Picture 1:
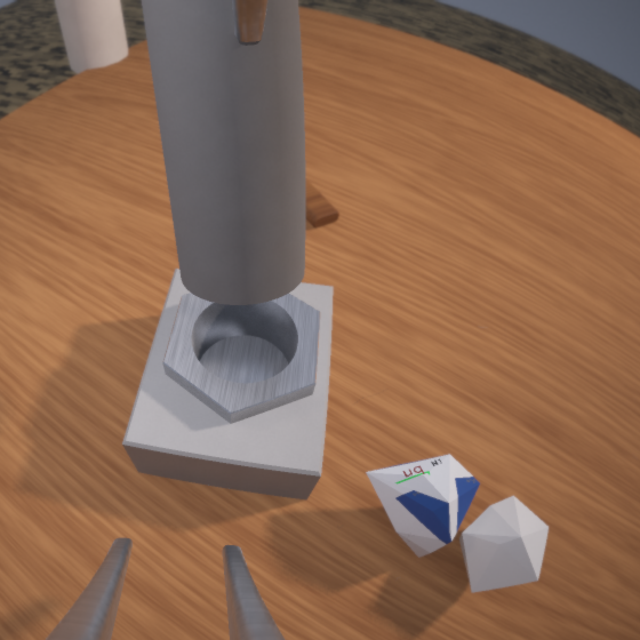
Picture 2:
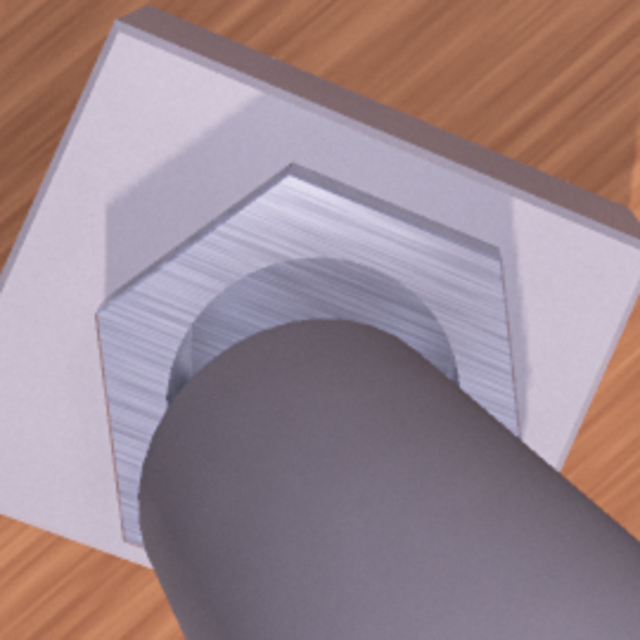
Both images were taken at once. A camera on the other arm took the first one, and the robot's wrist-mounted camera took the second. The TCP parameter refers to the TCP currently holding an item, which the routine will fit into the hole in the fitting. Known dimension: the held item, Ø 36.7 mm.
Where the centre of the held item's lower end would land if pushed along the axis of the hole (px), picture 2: (320, 392)
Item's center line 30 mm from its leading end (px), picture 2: (388, 586)
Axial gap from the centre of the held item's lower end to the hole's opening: 33.9 mm
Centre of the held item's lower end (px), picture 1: (242, 270)
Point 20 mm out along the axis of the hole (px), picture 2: (307, 448)
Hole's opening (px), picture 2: (315, 399)
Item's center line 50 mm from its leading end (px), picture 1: (229, 99)

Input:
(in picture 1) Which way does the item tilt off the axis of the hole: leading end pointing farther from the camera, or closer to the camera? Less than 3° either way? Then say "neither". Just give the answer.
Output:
Closer
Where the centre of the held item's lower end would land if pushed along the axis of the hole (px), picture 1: (241, 335)
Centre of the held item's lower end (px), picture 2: (307, 480)
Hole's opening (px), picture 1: (244, 336)
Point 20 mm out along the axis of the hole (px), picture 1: (245, 300)

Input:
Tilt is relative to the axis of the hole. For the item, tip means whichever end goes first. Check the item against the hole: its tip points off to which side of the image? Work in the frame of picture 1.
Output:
Right

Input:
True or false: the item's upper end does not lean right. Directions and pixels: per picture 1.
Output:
true
